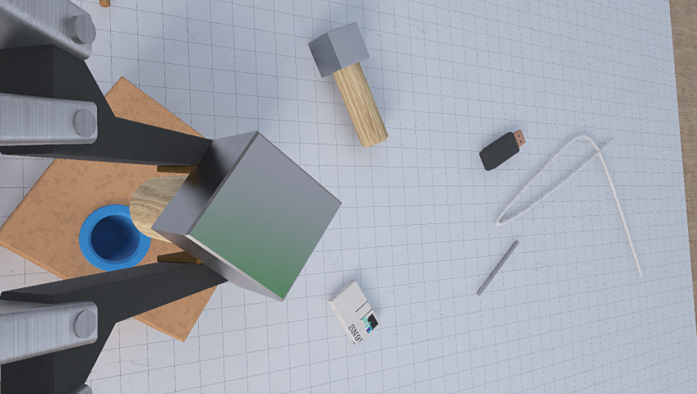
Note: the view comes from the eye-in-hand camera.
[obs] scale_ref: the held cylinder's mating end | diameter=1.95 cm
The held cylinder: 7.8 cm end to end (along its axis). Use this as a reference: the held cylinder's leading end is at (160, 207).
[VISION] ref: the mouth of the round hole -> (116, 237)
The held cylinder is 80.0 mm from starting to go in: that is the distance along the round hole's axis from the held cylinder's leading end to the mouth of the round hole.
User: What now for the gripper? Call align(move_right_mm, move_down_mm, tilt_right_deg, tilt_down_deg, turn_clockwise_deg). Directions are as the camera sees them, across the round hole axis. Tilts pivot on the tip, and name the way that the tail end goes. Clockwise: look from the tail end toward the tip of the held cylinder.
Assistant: align(3.1, 8.5, -1, -5, 0)
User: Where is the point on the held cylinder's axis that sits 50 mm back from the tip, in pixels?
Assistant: (219, 213)
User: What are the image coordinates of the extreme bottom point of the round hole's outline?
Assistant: (115, 261)
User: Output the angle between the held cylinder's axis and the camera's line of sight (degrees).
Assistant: 16°
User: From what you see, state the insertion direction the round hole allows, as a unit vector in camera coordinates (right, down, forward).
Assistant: [-0.55, 0.07, 0.83]
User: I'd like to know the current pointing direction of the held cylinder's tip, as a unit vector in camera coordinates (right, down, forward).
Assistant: [-0.56, -0.01, 0.83]
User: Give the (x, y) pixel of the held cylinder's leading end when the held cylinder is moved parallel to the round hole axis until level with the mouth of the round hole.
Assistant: (109, 218)
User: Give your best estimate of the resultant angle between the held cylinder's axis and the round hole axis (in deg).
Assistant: 5°
